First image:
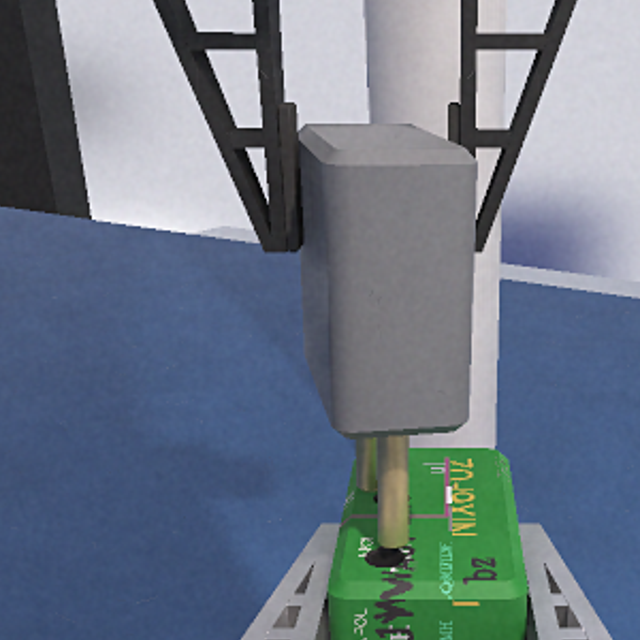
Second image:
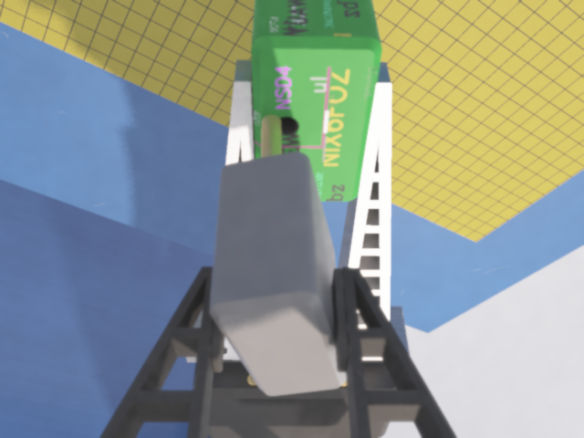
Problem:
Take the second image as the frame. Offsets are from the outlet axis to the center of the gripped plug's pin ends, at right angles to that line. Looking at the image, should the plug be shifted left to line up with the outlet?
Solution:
No

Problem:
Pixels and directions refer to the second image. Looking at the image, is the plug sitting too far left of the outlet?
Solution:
Yes

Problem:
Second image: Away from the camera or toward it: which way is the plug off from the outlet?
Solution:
toward

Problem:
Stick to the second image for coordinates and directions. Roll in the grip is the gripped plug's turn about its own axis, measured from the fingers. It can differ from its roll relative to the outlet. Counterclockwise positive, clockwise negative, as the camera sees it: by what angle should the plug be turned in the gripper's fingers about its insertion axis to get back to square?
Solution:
-14°

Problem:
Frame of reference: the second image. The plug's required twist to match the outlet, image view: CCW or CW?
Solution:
CW

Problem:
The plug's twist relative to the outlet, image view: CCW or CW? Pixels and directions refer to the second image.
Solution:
CCW

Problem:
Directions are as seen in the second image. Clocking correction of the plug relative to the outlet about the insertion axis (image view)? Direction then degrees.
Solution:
CW 14 deg
